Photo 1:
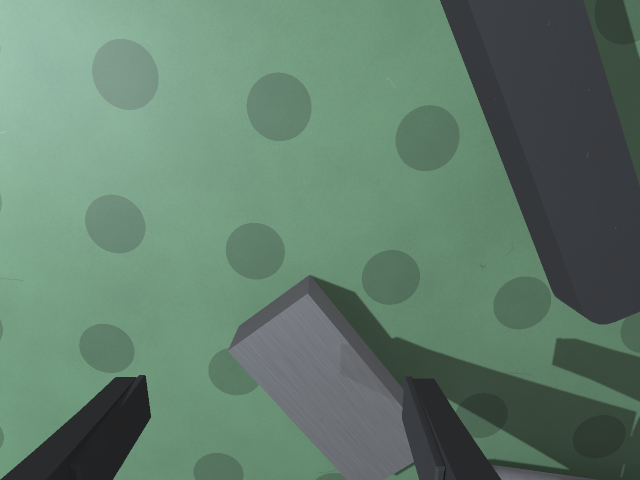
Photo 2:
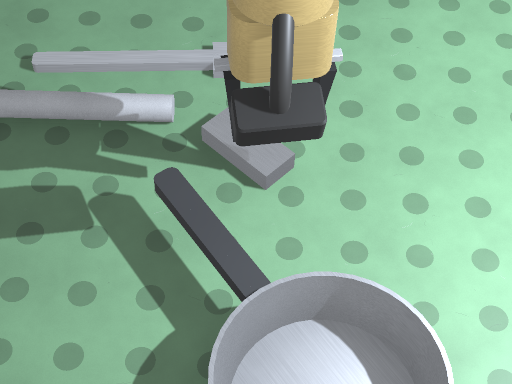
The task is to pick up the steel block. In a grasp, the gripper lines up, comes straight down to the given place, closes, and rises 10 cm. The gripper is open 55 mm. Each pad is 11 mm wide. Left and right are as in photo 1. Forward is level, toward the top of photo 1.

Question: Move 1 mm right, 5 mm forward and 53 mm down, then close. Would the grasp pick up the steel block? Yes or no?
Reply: No

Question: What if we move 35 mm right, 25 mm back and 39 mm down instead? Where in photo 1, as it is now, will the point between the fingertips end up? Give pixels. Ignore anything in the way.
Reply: [398, 387]

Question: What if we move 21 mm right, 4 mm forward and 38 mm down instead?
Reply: [356, 305]

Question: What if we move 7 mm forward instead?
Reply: [274, 366]

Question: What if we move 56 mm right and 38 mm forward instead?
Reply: [563, 228]
